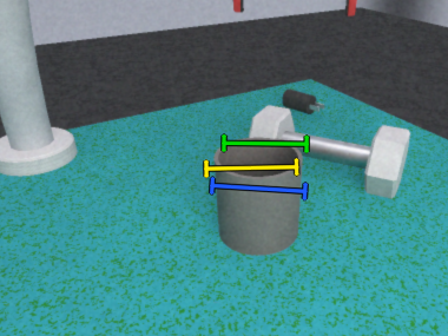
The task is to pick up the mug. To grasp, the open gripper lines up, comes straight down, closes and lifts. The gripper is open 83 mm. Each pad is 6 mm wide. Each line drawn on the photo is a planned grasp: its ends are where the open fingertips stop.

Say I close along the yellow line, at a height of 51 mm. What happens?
It's held firmly, and lifts cleanly.
